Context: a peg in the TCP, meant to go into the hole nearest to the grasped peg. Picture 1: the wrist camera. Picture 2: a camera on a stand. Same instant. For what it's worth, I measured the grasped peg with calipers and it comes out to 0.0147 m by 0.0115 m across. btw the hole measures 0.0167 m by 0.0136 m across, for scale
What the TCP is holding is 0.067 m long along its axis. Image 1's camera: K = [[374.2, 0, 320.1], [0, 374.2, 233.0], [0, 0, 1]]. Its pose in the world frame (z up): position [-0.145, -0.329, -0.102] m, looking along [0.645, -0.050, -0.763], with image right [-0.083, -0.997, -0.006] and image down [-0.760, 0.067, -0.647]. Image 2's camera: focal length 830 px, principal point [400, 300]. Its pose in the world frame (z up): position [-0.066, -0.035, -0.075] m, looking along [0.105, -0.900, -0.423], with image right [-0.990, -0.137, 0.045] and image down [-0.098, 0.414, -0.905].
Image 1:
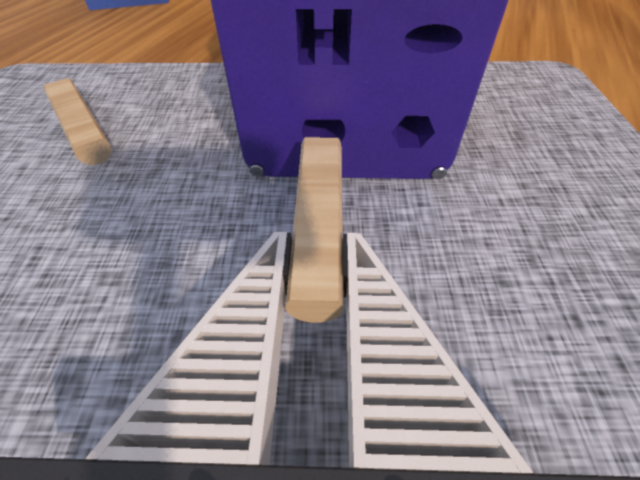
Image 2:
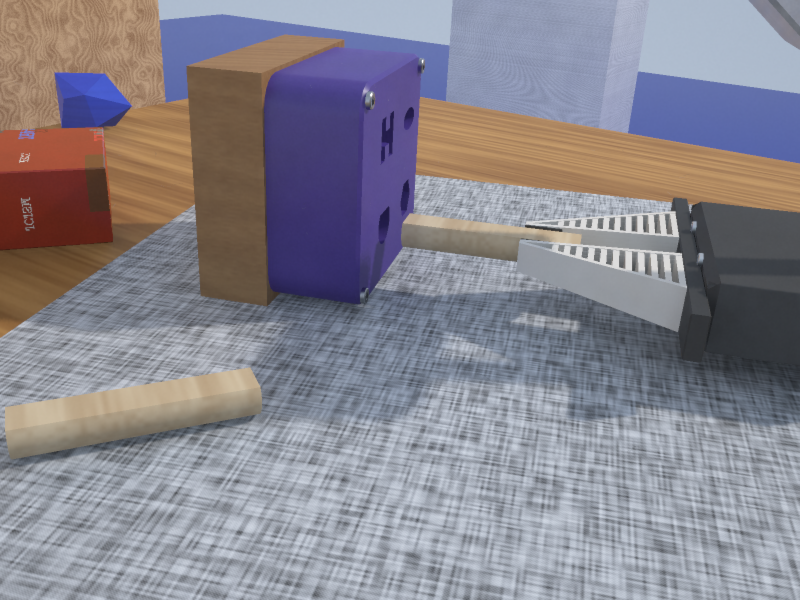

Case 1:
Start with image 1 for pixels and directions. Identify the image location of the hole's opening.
[323, 131]
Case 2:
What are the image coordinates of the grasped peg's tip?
[321, 147]
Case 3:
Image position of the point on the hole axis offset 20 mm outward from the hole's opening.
[322, 165]
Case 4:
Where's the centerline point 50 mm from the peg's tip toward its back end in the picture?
[316, 255]
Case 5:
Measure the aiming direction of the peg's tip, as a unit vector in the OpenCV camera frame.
[0.03, -0.76, 0.65]
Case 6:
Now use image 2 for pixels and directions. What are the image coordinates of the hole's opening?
[384, 223]
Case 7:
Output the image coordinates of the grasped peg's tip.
[405, 228]
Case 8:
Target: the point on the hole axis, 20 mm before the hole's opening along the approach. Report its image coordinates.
[433, 229]
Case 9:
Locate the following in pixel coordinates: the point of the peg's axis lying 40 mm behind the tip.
[507, 241]
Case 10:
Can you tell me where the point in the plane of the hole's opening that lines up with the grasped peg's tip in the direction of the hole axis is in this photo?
[383, 225]
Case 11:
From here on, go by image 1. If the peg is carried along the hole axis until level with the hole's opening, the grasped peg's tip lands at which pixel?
[322, 133]
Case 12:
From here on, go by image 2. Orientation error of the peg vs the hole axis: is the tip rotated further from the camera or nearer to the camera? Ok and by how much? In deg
0°
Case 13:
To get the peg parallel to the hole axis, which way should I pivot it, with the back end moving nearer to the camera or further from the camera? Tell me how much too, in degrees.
0°
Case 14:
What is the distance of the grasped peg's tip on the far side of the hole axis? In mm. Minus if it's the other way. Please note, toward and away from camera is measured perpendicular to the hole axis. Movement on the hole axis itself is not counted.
-0.3
